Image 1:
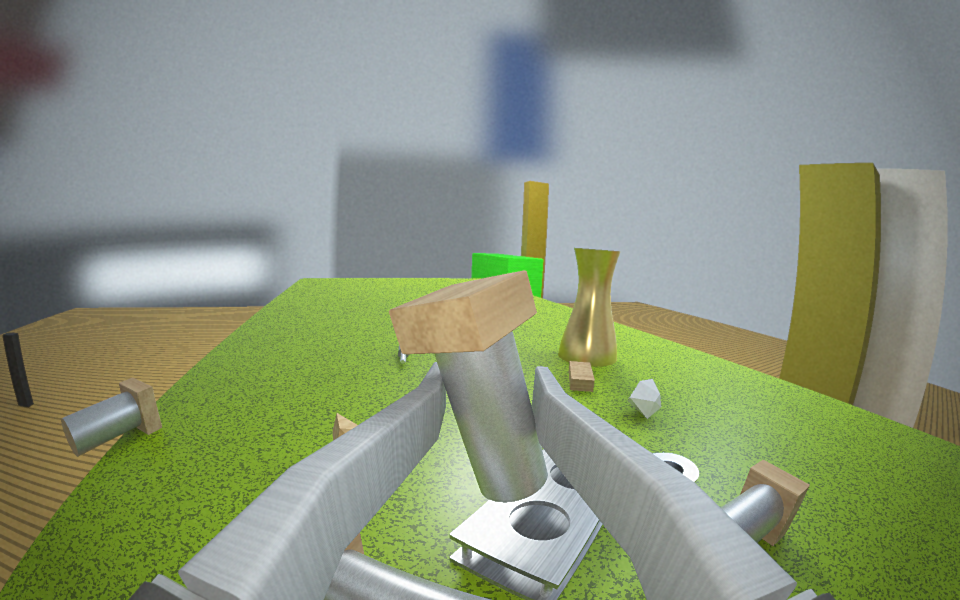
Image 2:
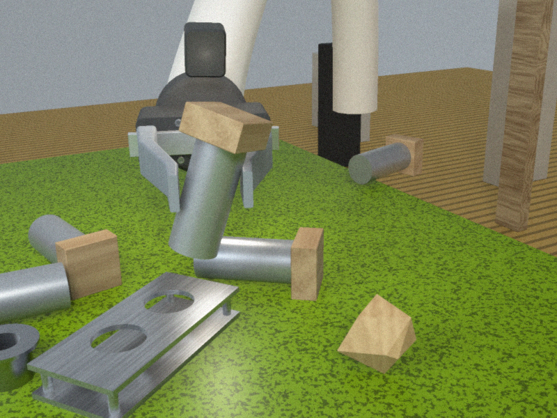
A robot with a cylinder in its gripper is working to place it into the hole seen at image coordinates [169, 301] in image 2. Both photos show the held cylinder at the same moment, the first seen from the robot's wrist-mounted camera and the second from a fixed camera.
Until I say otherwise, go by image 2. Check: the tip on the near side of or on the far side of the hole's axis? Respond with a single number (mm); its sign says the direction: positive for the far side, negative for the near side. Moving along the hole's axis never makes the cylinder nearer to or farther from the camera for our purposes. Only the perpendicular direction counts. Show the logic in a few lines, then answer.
Image 2: tip at (193, 248), hole at (169, 301)
Image 1: tip at (513, 479), hole at (539, 519)
Let g be the gap along the axis, d the offset away from image 2's camera, and s the offset to the right in image 2
s ≈ 15.1 mm
In image 2 it looks 27.5 mm out along the axis: 0.89 g + 0.45 d - 0.01 s = 27.5
In image 1 it looks 14.5 mm out along the axis: 0.74 g - 0.65 d - 0.18 s = 14.5
Solving: g = 28.2 mm, d = 5.6 mm
Answer: 5.6
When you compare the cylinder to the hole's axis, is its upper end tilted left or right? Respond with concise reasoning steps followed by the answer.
Tip at (193, 248)
50 mm back along its center line: (216, 163)
If it were straight, that would be at (187, 160)
The difference has a component of 28.9 px right
At about 1.9 px/mm, that's 28.9 / 1.9 = 15.2 mm
Its upper end leans asin(15.2 / 50) = 18° that way, so its tip points left
Answer: right
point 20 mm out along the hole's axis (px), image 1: (545, 486)
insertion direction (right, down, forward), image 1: [-0.05, 0.99, 0.15]
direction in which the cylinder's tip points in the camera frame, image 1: [0.26, 0.95, 0.15]
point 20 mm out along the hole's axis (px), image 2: (166, 268)
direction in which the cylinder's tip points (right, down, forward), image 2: [-0.29, 0.92, 0.28]
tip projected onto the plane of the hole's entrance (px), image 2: (196, 294)
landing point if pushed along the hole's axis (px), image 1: (507, 528)
